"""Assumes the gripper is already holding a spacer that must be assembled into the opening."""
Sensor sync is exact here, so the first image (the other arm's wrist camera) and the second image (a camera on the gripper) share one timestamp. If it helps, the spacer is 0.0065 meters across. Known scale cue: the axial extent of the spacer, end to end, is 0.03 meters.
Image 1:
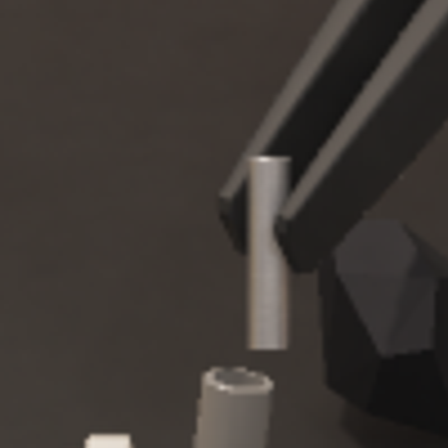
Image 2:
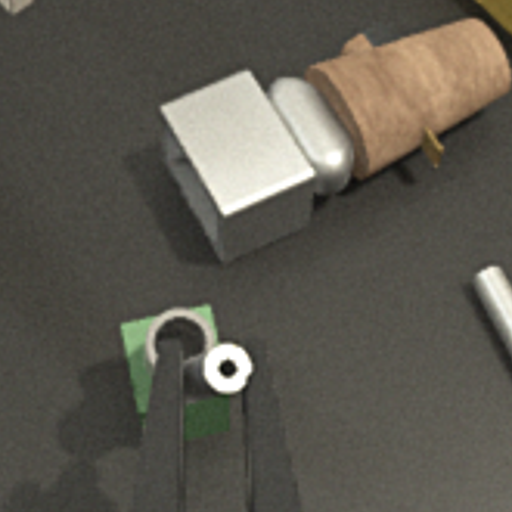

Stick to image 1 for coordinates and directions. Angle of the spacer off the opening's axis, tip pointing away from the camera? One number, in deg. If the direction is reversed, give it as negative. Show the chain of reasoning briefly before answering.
If it were straight, the spacer would be seen about 74° from end-on
It's seen about 80° from end-on
Its tail end leans 80 - 74 = 6° farther from the camera, so its tip points closer to the camera
Answer: -6
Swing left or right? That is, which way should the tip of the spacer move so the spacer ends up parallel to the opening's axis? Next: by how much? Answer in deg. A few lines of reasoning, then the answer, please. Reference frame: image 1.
Tip at (268, 347)
30 mm back along its center line: (269, 160)
If it were straight, that would be at (293, 164)
The difference has a component of 24.6 px left
At about 6.35 px/mm, that's 24.6 / 6.35 = 3.9 mm
Its tail end leans asin(3.9 / 30) = 7° that way, so its tip points right
Answer: Left, 7°
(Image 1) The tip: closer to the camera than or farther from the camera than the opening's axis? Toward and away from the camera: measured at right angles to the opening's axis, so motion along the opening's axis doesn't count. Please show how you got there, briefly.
Tip at (268, 347), opening at (238, 378)
Gap along the axis ≈ 4.2 mm
Pushed straight in, it lands at (264, 371)
Its miss has a component of 10.7 px farther from the camera
Scale that way ≈ 1.79 px/mm
Offset = 10.7 / 1.79 = 6.0 mm
Answer: Farther
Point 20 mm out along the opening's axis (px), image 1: (255, 257)
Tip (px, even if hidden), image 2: (182, 385)
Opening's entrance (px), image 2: (180, 343)
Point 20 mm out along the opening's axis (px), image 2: (185, 326)
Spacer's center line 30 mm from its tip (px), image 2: (227, 368)
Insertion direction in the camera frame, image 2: [-0.06, 0.09, 0.99]
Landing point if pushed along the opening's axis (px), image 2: (181, 387)
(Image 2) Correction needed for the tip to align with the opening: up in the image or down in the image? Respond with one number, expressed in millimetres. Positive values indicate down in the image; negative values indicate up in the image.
-7.2
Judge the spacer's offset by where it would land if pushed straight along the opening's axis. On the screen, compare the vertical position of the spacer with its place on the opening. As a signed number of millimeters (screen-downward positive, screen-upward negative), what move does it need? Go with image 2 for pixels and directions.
-7.2 mm
